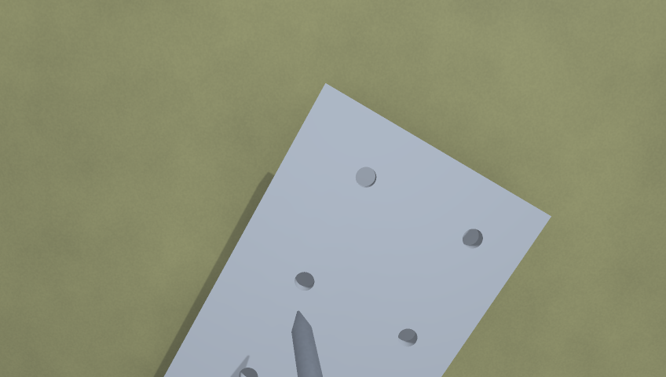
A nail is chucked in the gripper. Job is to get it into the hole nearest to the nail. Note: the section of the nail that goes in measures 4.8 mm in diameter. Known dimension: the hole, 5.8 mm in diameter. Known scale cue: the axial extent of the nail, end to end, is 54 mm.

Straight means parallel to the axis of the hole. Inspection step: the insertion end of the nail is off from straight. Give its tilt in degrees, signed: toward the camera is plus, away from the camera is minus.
5°
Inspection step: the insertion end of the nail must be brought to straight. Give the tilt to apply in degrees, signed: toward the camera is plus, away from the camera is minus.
-5°
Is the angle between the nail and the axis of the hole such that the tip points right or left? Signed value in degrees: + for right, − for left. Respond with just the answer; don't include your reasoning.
-15
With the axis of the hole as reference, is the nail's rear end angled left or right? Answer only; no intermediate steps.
Right
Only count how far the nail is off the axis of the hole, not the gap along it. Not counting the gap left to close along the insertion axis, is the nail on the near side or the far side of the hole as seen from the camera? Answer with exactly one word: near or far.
far
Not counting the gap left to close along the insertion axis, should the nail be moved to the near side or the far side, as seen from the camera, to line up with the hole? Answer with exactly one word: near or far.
near
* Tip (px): x=298, y=311
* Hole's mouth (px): x=304, y=281
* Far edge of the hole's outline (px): x=302, y=290
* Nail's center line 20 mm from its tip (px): x=309, y=375
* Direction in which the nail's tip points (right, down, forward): [-0.21, -0.28, 0.94]
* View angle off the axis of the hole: 24 deg
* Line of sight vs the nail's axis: 37 deg
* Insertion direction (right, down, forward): [0.01, -0.15, 0.99]
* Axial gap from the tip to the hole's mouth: 15.3 mm
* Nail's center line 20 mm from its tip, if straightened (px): x=286, y=364
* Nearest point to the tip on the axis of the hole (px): x=298, y=306
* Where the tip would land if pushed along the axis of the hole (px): x=304, y=285
